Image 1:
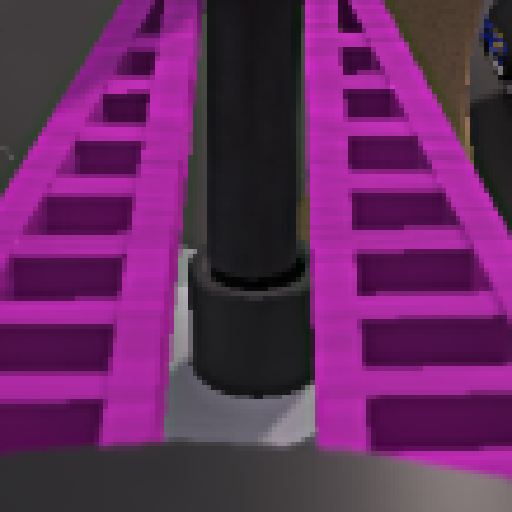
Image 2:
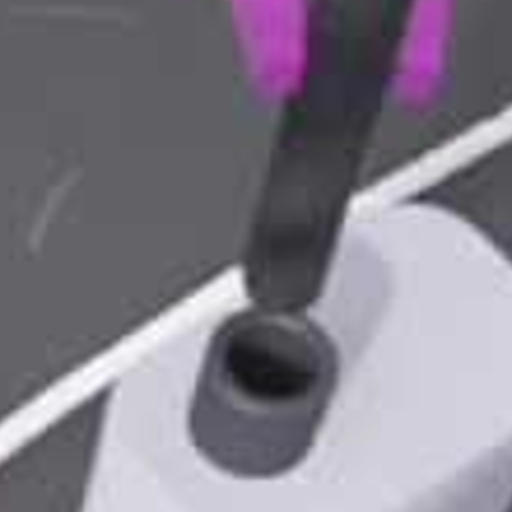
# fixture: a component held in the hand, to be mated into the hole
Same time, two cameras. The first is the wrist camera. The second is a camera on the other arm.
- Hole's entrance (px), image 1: (256, 263)
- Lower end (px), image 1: (251, 255)
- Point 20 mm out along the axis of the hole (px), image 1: (253, 100)
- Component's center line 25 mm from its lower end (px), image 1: (253, 40)
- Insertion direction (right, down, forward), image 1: [-0.03, 0.90, 0.43]
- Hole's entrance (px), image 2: (273, 357)
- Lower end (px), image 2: (281, 280)
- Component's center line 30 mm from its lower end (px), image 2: (336, 90)
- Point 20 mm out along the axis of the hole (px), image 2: (312, 241)
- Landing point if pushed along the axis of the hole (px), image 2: (272, 308)
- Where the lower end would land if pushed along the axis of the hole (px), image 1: (252, 295)
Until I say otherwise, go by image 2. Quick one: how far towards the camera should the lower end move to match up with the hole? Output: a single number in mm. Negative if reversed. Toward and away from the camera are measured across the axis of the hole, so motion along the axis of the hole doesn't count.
7
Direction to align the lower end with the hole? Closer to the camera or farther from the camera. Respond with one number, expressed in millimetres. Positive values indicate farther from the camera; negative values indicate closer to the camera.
-7
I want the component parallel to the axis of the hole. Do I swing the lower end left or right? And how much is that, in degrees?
Left, 1 degree
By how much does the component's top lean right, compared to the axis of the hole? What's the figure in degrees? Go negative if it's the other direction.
-1
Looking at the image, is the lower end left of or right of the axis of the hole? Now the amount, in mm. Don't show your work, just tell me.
Left, 2 mm
